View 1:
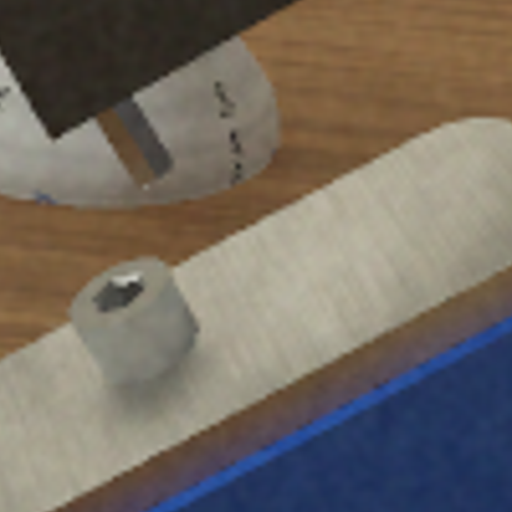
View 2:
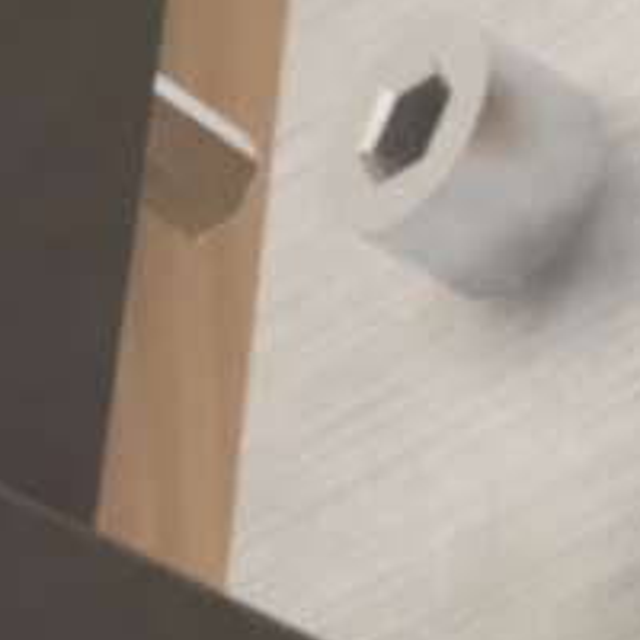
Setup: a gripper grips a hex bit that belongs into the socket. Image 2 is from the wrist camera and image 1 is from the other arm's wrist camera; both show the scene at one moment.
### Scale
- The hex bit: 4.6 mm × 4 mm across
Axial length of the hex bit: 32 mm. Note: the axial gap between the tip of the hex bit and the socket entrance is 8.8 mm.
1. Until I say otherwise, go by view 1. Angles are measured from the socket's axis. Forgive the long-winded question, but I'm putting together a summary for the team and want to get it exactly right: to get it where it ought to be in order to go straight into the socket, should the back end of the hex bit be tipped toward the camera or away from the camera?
Toward
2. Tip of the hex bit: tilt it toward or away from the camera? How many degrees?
Away, 3.9°
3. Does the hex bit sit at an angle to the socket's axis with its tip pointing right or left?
Right
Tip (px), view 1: (155, 173)
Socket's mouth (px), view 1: (118, 293)
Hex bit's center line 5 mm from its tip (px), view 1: (127, 130)
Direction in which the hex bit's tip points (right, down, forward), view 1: [0.48, 0.74, 0.47]
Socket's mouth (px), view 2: (404, 122)
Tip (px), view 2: (225, 191)
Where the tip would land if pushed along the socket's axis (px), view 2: (396, 283)
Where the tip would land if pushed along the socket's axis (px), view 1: (196, 249)
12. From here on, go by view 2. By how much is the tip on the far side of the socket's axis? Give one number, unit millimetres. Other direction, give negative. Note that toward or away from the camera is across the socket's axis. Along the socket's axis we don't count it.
-5.8
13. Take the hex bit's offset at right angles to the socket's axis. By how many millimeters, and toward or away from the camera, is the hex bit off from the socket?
5.8 mm toward the camera.
